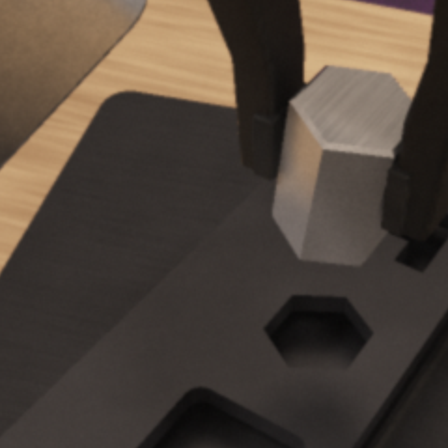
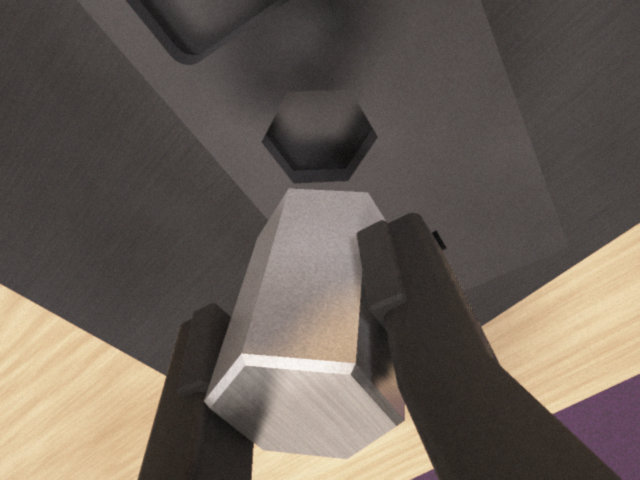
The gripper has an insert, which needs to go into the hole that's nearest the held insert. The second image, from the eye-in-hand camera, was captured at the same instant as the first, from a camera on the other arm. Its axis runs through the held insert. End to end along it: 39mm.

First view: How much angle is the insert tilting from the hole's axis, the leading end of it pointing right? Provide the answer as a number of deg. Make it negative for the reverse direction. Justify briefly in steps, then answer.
Leading end at (331, 224)
30 mm back along its center line: (352, 135)
If it were straight, that would be at (338, 122)
The difference has a component of 14.7 px right
At about 4.63 px/mm, that's 14.7 / 4.63 = 3.2 mm
Its tail end leans asin(3.2 / 30) = 6° that way, so its leading end points left
Final answer: -6
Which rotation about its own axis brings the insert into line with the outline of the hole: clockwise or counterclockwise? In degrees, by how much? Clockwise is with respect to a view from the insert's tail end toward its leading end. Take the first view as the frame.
0 deg
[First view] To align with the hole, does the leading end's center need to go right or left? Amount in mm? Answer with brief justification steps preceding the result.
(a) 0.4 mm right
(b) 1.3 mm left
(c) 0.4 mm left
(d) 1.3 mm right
Leading end at (331, 224), hole at (318, 330)
Gap along the axis ≈ 38.9 mm
Pushed straight in, it lands at (323, 329)
Its miss has a component of 4.6 px right
Scale that way ≈ 3.65 px/mm
Offset = 4.6 / 3.65 = 1.3 mm
Final answer: b
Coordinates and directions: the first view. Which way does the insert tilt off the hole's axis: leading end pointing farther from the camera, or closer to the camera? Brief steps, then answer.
Leading end at (331, 224)
30 mm back along its center line: (352, 135)
If it were straight, that would be at (338, 122)
The difference has a component of 10.7 px closer to the camera
At about 2.79 px/mm, that's 10.7 / 2.79 = 3.8 mm
Its tail end leans asin(3.8 / 30) = 7° that way, so its leading end points farther from the camera
Final answer: farther
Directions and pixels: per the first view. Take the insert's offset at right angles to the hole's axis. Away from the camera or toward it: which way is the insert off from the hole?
away
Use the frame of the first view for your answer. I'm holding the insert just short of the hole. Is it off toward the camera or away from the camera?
It's off away from the camera.
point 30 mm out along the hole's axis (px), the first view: (323, 252)
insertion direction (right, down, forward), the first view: [-0.04, 0.68, 0.73]
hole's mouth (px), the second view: (319, 139)
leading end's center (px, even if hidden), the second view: (329, 238)
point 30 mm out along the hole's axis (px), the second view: (326, 207)
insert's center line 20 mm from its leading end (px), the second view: (317, 315)
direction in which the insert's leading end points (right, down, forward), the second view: [0.12, -0.65, 0.75]
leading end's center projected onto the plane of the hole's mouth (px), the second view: (319, 144)
